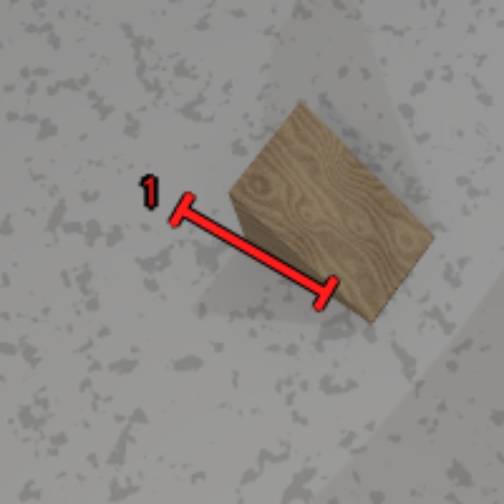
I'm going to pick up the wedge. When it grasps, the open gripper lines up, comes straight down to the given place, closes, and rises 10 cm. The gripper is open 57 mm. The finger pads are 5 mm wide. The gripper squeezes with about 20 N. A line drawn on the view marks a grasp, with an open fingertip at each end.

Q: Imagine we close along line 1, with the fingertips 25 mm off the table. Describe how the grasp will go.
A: The fingers miss it, and close on air.
